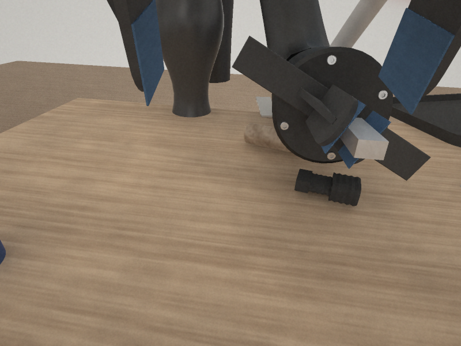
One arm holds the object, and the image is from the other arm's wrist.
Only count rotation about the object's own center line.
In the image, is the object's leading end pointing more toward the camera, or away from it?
toward
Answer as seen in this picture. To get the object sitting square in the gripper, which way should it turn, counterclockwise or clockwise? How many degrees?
clockwise, 28°
